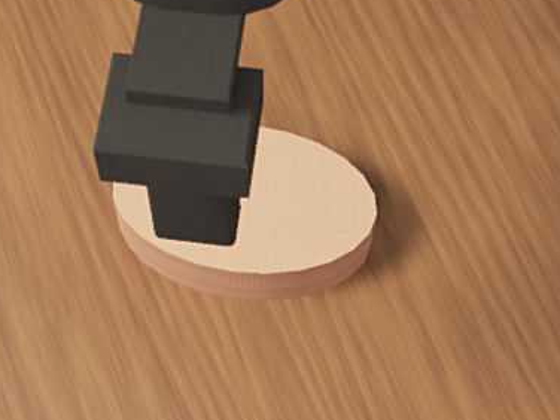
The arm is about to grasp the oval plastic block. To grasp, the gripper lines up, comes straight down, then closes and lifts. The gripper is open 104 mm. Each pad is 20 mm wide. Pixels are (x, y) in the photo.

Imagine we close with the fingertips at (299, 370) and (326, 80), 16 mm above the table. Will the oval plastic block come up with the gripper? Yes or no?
Yes
